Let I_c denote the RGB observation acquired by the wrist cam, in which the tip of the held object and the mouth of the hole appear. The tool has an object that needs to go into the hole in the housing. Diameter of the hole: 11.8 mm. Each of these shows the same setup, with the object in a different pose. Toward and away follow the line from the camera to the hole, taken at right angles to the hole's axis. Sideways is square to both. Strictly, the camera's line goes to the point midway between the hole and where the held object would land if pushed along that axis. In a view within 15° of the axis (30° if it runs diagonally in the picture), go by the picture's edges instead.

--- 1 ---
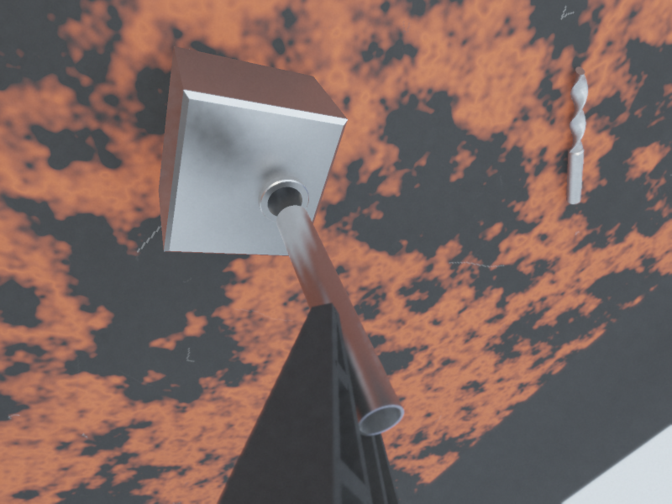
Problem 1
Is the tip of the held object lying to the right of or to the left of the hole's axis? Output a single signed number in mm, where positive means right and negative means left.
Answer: 0.0
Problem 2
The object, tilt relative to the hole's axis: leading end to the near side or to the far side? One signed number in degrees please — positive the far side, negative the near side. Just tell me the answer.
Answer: 0
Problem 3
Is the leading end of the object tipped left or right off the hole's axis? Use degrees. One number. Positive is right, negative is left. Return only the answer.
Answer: 0
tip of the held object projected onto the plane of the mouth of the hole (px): (285,202)

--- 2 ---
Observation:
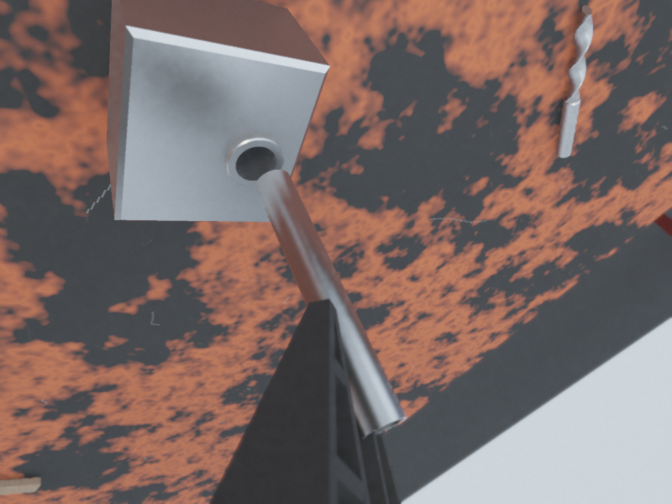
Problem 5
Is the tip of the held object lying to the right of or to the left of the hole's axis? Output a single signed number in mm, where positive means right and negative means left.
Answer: +2.3
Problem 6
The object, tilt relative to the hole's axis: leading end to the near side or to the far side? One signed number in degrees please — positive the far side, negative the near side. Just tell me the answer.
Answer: -11
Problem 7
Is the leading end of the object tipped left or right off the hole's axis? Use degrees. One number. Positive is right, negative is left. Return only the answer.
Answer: -1
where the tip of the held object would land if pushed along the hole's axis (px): (268,172)

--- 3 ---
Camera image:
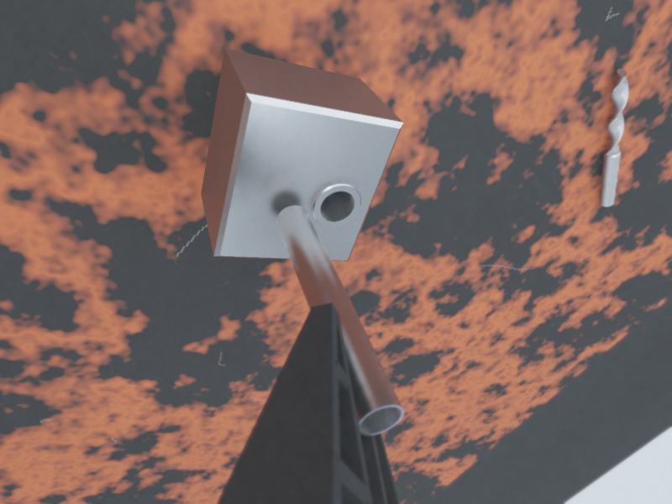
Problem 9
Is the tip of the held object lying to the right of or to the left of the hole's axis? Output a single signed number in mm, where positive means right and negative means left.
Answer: -14.7
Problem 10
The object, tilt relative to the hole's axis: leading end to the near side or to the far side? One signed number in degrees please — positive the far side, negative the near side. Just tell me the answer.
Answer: 0
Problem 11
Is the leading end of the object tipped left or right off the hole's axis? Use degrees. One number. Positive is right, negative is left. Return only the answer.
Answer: 0
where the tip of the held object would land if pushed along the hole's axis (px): (291,216)

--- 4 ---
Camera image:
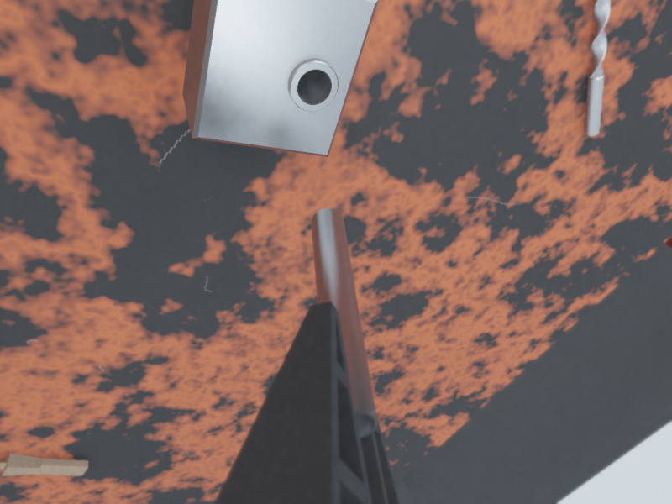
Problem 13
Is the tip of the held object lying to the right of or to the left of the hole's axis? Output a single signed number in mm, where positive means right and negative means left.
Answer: -19.4
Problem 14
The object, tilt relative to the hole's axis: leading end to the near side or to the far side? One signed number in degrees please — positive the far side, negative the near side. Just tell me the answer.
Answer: +8
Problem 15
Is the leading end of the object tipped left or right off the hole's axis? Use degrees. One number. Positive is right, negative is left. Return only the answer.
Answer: +11
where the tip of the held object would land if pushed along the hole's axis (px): (302,174)

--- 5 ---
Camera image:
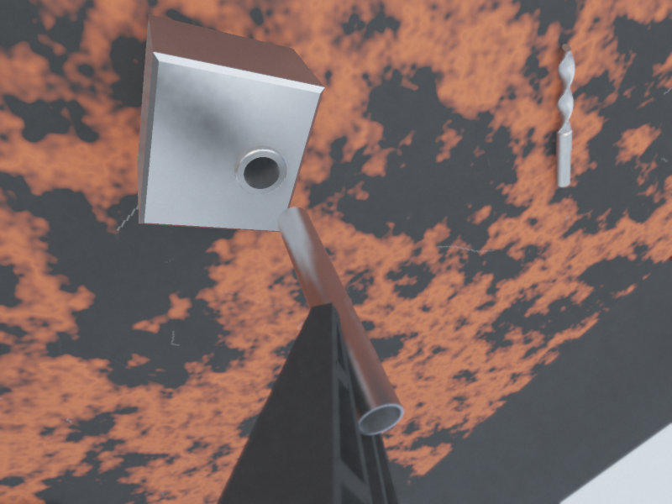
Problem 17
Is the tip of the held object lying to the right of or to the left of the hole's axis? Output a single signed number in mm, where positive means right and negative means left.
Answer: +3.3
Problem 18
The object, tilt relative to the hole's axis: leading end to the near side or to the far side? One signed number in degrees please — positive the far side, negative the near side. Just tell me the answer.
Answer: +1
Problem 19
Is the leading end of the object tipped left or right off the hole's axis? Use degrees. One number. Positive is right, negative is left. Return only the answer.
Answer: 0
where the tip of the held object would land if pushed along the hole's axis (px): (281,194)

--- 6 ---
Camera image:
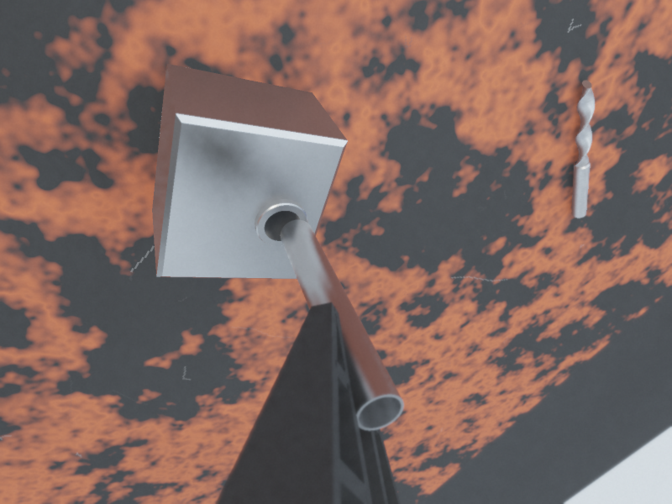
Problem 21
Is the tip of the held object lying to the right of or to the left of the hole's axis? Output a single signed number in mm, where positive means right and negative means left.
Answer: +3.0
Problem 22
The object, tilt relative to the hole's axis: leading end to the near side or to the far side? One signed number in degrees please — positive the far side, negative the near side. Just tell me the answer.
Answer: +7
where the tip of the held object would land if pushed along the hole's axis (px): (295,232)

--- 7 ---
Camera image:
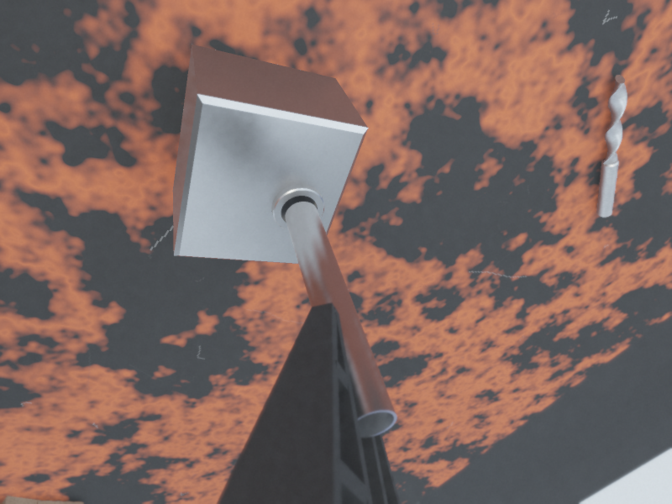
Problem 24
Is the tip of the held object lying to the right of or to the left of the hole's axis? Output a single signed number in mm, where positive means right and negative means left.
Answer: +0.2
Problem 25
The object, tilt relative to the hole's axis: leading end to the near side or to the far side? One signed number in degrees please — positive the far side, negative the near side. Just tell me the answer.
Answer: 0
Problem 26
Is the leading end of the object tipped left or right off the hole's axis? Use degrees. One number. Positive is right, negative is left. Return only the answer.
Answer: 0
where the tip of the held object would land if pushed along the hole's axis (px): (300,211)

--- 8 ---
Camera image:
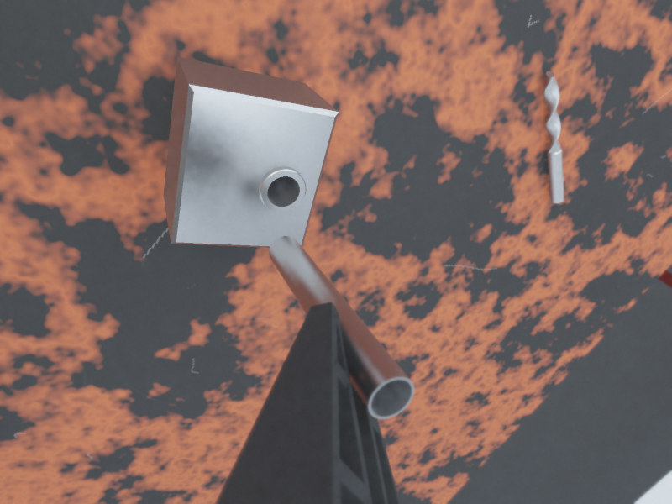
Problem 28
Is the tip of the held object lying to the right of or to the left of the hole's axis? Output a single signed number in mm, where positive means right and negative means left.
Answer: -9.4
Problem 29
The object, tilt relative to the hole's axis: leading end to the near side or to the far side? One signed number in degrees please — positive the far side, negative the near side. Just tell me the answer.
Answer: +6
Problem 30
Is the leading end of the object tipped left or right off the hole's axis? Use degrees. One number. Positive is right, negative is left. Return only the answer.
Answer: -5
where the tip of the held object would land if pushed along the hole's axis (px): (268,219)
